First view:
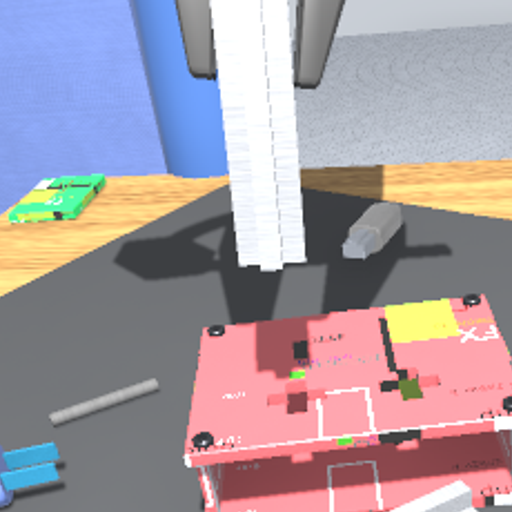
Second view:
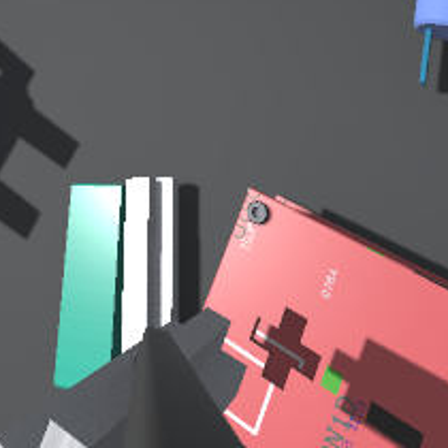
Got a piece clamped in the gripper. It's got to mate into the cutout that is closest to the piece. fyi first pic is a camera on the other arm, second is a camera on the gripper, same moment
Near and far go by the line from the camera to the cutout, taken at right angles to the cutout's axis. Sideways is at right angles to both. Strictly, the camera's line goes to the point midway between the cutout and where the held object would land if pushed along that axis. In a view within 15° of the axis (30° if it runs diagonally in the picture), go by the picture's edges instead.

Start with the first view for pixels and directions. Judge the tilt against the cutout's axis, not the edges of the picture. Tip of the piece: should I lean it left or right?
Right.
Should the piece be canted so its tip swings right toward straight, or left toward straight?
Right
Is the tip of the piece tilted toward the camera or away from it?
toward
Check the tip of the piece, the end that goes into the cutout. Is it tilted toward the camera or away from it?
Toward the camera
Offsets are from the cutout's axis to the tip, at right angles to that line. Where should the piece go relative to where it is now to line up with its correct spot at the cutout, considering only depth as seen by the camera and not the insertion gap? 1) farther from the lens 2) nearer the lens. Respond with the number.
1
